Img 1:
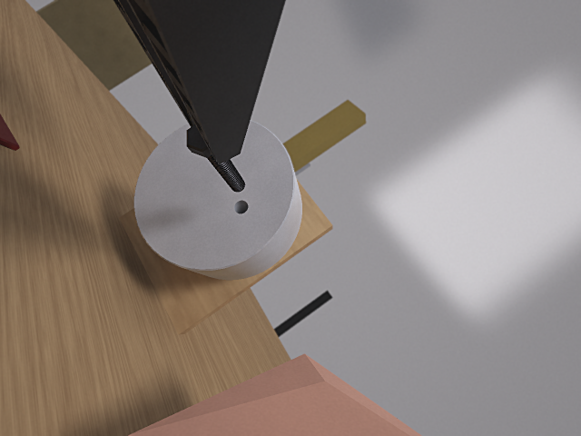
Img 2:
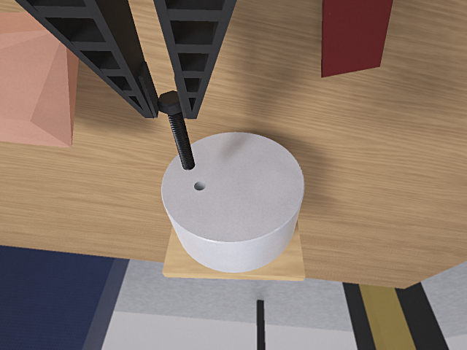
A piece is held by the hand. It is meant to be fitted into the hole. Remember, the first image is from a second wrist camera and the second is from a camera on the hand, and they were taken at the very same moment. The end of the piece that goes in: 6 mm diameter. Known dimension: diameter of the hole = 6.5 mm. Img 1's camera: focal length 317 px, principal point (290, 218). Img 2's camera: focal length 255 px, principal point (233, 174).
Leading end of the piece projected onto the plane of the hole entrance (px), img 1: (251, 203)
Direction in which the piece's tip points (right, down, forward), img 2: [0.05, 0.65, 0.76]
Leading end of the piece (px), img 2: (189, 166)
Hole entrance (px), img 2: (200, 185)
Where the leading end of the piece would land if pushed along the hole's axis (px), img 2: (196, 192)
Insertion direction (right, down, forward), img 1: [0.13, 0.30, 0.95]
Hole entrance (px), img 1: (241, 207)
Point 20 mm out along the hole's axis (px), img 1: (227, 190)
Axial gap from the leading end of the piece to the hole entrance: 20.9 mm
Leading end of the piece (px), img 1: (238, 185)
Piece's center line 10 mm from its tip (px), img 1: (230, 174)
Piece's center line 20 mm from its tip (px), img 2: (180, 133)

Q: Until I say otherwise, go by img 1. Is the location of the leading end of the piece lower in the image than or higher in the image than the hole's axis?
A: Higher
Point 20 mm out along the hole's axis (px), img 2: (193, 160)
